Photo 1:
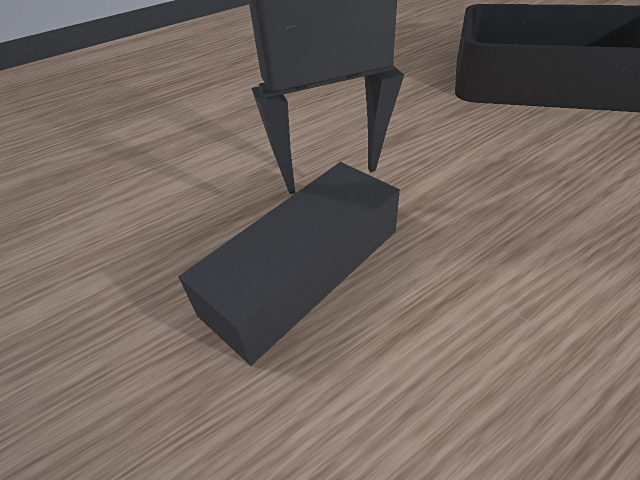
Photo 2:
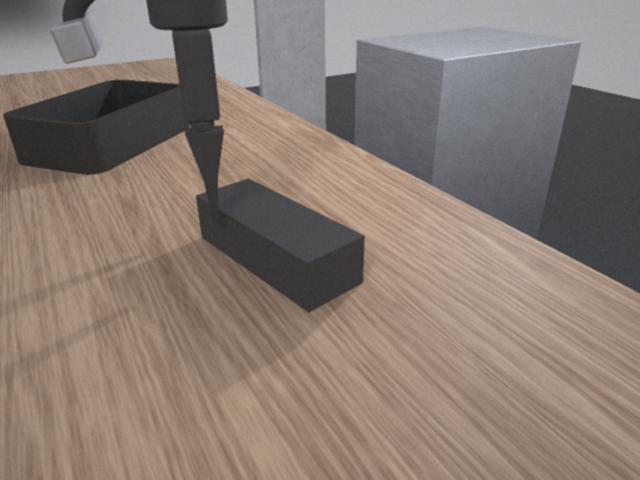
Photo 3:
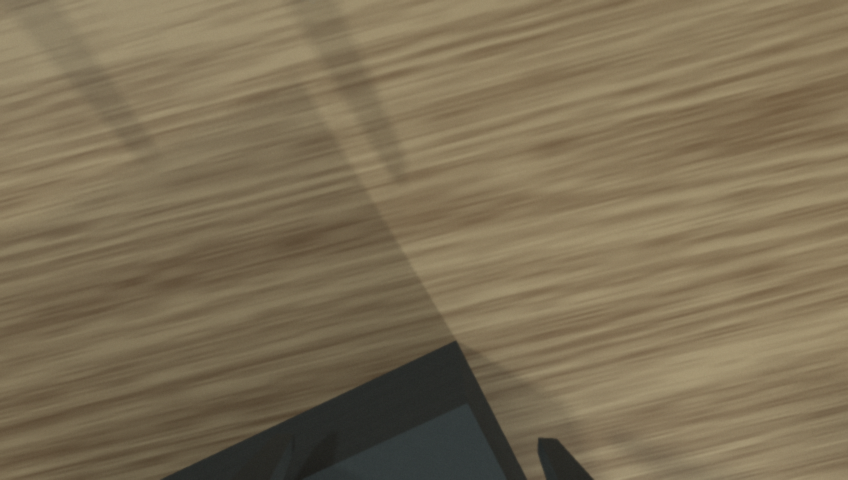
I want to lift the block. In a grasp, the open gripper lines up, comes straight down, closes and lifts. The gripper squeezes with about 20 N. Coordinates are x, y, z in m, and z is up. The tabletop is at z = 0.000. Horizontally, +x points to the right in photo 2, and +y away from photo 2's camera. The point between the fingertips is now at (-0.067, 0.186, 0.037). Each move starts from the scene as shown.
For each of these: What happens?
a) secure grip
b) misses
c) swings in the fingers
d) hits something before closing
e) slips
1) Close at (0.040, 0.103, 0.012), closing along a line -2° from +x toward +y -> d
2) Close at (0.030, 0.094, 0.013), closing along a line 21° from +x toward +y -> e
